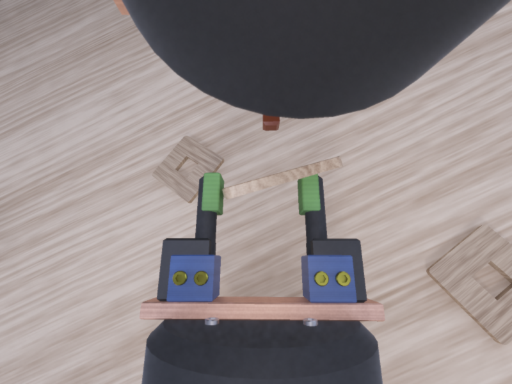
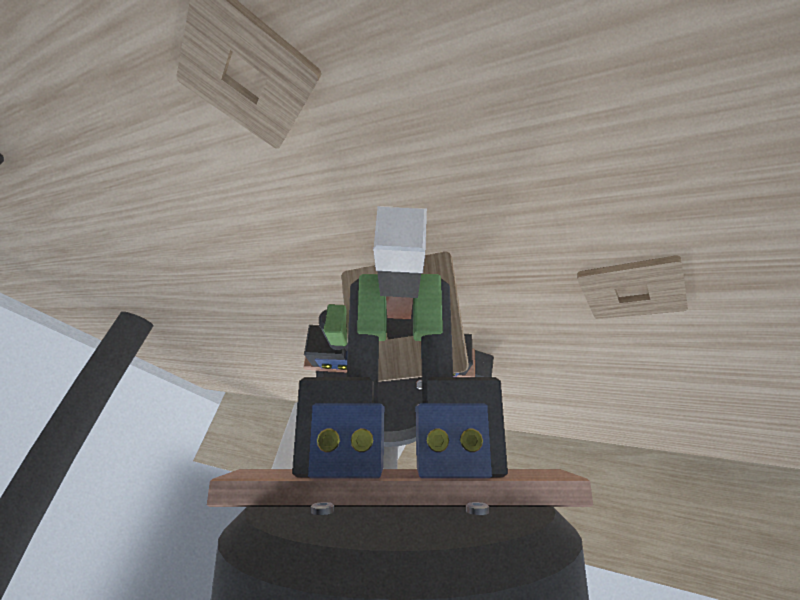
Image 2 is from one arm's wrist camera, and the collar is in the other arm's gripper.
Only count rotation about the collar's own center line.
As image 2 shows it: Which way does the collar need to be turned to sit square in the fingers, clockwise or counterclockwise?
clockwise
